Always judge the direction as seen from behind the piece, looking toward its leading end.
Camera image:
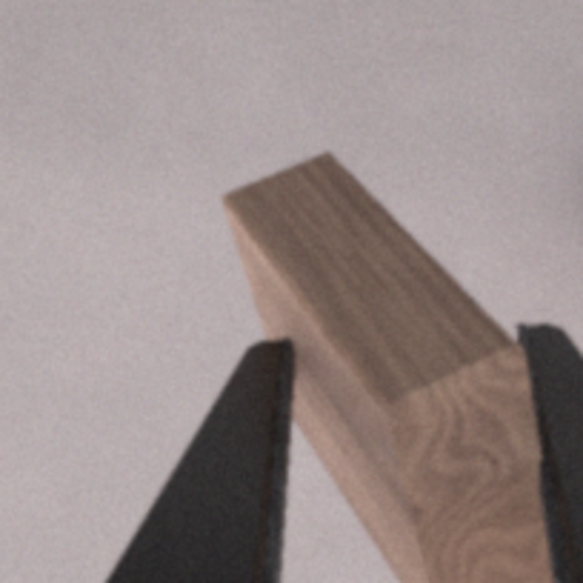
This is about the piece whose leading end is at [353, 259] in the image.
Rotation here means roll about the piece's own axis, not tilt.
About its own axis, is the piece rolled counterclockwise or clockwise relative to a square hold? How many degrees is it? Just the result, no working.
clockwise, 25°
